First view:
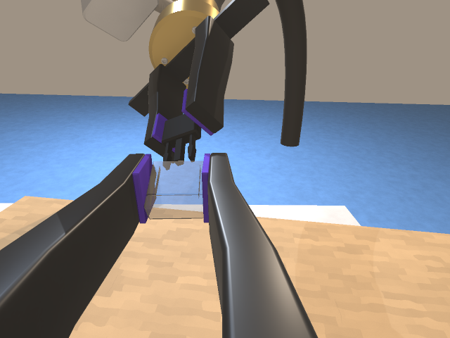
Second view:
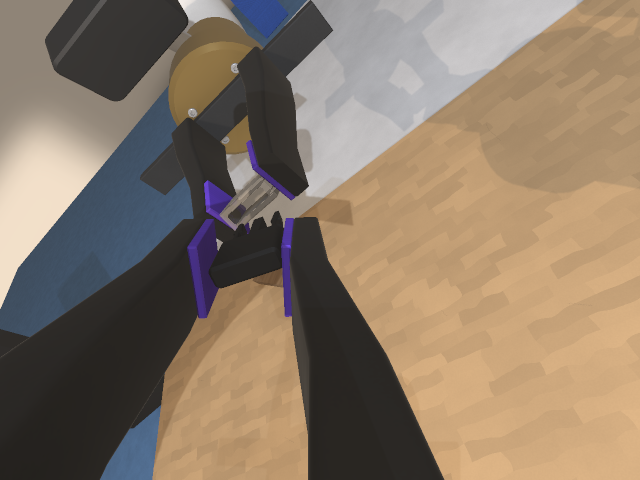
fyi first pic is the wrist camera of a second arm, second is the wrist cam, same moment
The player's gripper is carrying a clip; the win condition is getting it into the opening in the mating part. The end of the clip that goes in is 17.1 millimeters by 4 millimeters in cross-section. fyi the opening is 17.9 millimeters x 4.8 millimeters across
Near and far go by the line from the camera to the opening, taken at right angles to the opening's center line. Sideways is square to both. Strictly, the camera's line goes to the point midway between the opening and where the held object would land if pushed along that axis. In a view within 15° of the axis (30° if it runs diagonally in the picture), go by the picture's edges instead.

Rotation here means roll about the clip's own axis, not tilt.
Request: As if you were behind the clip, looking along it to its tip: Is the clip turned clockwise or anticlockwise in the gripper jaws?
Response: Anticlockwise

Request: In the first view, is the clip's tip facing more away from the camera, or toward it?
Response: Toward
